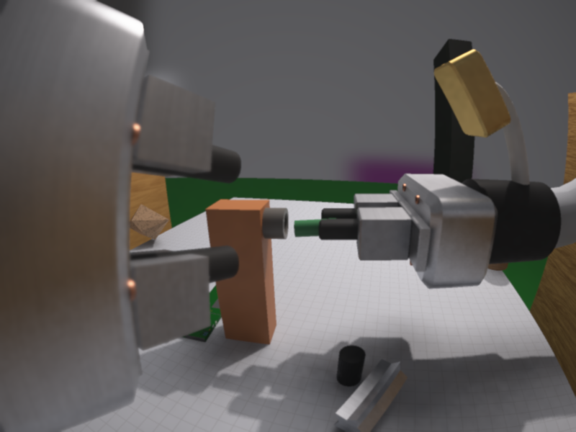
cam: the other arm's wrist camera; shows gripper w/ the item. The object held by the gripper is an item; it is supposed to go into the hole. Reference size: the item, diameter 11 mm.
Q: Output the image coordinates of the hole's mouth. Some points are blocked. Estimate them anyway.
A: (286, 223)

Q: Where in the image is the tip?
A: (295, 228)

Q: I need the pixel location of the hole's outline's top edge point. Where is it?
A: (286, 214)

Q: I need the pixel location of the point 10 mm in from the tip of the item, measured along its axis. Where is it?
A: (310, 228)

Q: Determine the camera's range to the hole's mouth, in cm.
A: 18.3 cm

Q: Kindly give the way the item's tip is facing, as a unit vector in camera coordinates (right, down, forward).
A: [-0.98, 0.05, 0.17]

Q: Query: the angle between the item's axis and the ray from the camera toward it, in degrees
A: 82 deg

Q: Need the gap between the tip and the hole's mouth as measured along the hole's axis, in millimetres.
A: 5.7 mm

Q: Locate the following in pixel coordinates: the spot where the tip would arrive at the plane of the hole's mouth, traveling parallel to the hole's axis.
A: (286, 228)

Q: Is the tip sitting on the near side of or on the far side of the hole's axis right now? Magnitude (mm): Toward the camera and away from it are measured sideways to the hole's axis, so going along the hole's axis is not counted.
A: Can't tell exactly from this view: somewhere between 2.0 mm to the near side and 14.0 mm to the far side. A closer look or another angle would help.

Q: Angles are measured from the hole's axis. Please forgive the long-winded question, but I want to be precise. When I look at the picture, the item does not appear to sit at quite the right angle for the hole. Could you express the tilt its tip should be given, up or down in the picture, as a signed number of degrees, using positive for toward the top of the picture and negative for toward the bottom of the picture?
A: +4°

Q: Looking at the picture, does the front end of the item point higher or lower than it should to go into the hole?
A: lower
